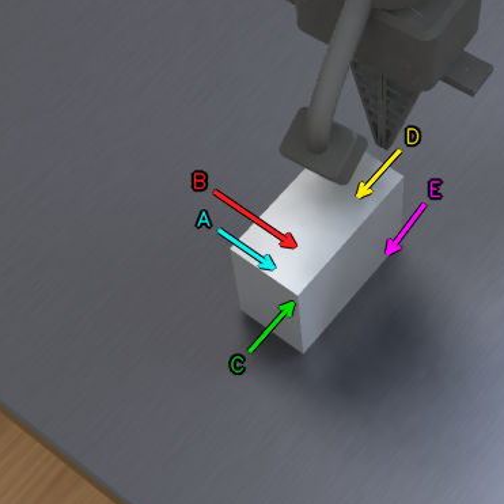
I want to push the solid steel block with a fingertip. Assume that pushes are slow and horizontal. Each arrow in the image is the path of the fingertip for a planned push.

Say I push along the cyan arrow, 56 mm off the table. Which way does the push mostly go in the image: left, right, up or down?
right

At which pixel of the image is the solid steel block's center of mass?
[320, 244]

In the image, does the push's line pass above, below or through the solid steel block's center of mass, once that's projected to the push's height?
Below it

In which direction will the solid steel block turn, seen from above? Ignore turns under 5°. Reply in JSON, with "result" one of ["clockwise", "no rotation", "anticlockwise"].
{"result": "anticlockwise"}
